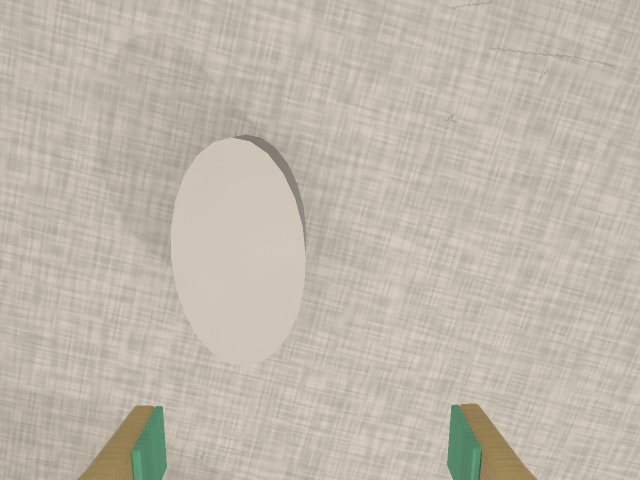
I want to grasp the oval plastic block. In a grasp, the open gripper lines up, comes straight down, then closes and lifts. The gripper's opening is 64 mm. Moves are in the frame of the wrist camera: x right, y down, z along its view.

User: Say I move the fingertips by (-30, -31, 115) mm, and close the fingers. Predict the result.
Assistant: It's held firmly, and lifts cleanly.

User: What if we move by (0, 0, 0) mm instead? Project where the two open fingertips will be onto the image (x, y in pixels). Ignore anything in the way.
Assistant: (165, 435) and (449, 434)

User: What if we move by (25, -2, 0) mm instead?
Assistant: (277, 425) and (559, 423)

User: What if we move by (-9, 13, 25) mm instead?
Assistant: (161, 449) and (394, 448)

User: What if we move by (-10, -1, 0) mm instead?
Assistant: (122, 430) and (405, 428)

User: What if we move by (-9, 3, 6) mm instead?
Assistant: (134, 440) and (404, 438)

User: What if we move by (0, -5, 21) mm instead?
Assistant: (189, 385) and (428, 384)

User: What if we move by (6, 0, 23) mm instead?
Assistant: (212, 403) and (448, 402)
